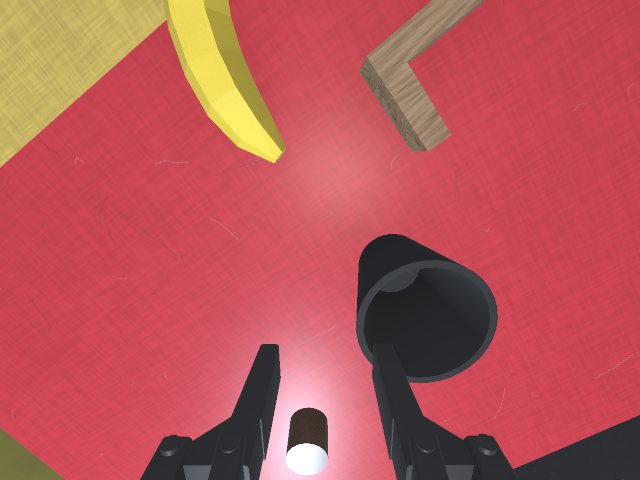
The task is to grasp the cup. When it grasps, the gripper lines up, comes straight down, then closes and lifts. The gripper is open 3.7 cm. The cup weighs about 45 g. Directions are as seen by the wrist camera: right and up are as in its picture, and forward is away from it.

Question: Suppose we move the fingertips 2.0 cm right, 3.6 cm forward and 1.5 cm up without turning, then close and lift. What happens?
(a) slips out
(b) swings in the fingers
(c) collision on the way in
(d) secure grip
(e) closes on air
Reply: d
